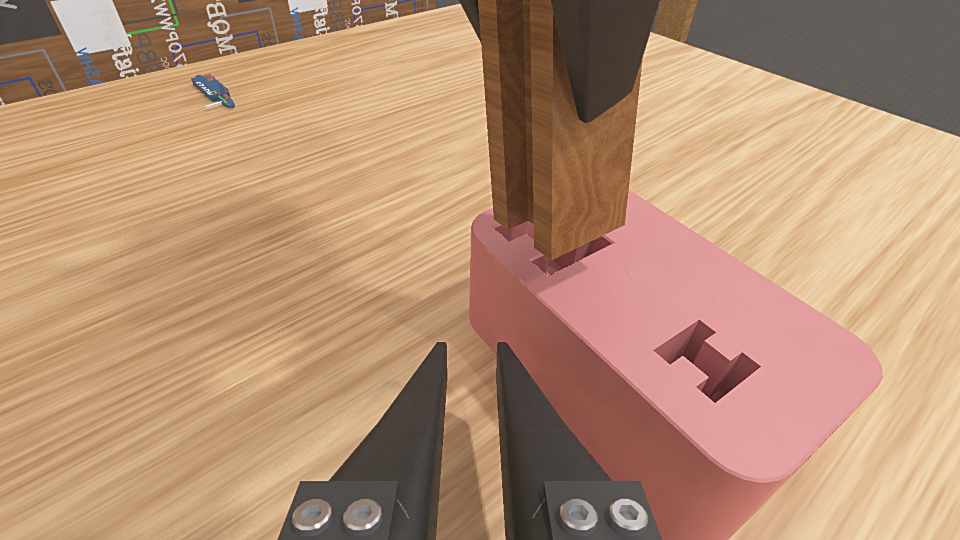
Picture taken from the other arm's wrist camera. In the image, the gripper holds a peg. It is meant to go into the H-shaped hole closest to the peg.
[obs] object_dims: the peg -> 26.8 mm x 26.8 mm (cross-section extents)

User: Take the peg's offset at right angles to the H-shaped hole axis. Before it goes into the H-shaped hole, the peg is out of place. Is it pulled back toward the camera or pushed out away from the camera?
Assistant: Pulled back
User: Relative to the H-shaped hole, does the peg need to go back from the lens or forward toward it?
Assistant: Back from the lens, 12.5 mm.
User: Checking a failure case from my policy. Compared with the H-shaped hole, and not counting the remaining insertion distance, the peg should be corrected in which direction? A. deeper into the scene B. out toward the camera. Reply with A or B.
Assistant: A
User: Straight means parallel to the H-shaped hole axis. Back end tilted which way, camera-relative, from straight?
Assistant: Away from the camera.
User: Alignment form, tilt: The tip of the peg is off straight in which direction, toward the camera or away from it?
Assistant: The tip is off straight by 4.8° toward the camera.
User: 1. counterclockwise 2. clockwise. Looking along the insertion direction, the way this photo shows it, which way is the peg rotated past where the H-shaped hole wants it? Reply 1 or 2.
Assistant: 2
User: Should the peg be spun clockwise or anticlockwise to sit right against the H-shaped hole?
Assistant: anticlockwise
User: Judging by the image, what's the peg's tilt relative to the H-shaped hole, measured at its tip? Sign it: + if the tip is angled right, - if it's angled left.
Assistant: 7.2°
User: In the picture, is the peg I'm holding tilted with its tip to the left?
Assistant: No
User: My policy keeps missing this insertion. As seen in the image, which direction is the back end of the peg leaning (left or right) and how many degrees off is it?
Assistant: Left, 7.2 degrees
